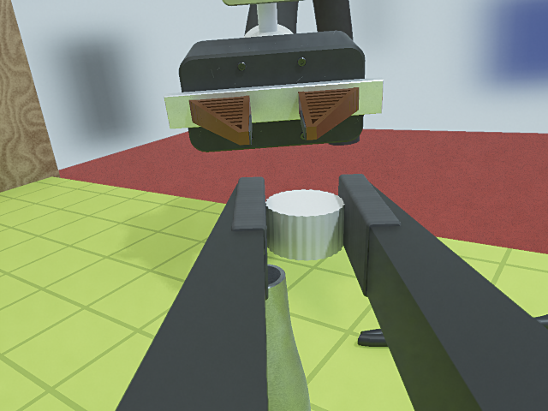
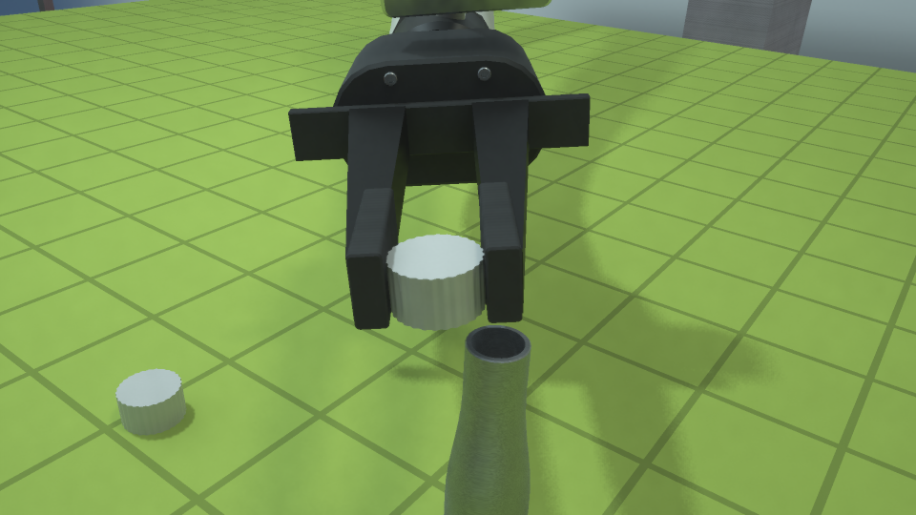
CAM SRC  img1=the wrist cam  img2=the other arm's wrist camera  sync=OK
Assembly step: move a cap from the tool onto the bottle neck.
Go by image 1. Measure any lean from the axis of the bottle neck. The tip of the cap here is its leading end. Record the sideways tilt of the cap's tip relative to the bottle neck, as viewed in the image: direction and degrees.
Left, 5°

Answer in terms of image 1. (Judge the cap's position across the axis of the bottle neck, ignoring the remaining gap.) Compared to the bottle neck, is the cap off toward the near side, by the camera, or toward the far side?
Toward the near side, 1.1 mm.

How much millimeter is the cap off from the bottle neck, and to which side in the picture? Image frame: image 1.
14.8 mm to the right

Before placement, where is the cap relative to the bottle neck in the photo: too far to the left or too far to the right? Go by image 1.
It's too far to the right.
